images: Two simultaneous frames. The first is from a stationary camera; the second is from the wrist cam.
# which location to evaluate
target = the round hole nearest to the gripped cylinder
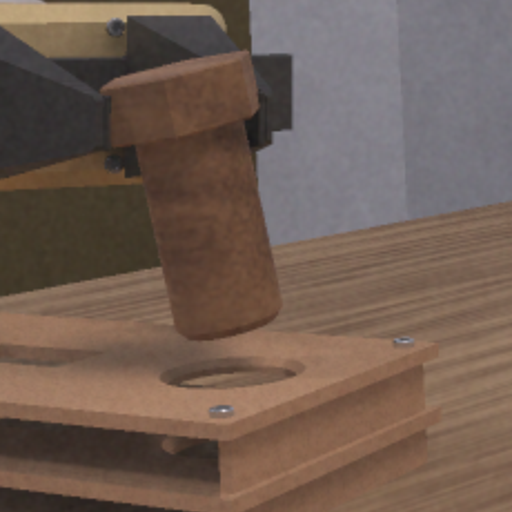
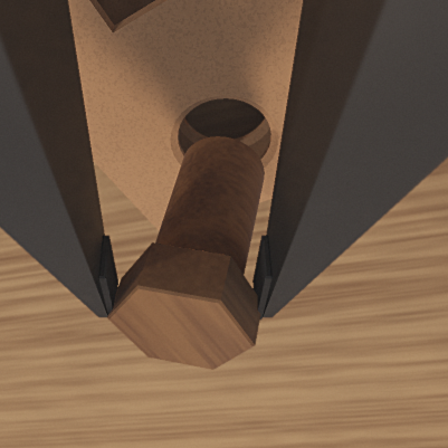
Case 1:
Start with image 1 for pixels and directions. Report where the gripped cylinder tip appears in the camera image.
(231, 326)
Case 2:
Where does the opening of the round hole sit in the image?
(232, 372)
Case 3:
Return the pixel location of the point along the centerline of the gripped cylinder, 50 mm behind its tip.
(181, 95)
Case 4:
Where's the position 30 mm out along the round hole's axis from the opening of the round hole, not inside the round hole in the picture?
(225, 229)
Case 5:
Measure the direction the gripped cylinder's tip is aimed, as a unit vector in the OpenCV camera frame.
[0.21, 0.98, 0.01]
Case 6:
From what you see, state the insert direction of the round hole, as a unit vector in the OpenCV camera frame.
[0.05, 1.00, -0.03]
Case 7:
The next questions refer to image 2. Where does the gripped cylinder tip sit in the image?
(224, 167)
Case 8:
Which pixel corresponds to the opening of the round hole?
(224, 143)
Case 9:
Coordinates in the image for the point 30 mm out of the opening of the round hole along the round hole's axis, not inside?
(221, 223)
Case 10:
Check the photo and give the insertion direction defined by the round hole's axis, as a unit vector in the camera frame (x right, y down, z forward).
[0.05, -0.87, 0.49]
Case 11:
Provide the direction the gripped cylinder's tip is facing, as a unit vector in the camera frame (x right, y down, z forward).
[0.22, -0.83, 0.51]
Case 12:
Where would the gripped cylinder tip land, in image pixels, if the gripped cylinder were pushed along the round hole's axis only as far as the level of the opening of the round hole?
(224, 143)
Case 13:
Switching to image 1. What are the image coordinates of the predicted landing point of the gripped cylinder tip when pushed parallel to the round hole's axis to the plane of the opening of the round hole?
(233, 372)
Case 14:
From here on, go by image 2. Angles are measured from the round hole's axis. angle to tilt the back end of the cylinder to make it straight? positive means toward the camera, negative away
-2°
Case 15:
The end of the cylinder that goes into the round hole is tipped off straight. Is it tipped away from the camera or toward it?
away
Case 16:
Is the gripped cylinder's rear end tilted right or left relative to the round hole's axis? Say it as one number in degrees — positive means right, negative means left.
-9
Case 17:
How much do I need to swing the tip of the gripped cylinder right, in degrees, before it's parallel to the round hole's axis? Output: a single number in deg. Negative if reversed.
-9
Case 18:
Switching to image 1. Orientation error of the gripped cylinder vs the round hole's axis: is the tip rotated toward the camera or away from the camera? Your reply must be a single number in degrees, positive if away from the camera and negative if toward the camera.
2
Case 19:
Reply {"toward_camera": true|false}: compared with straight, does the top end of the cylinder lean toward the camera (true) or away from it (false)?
{"toward_camera": true}
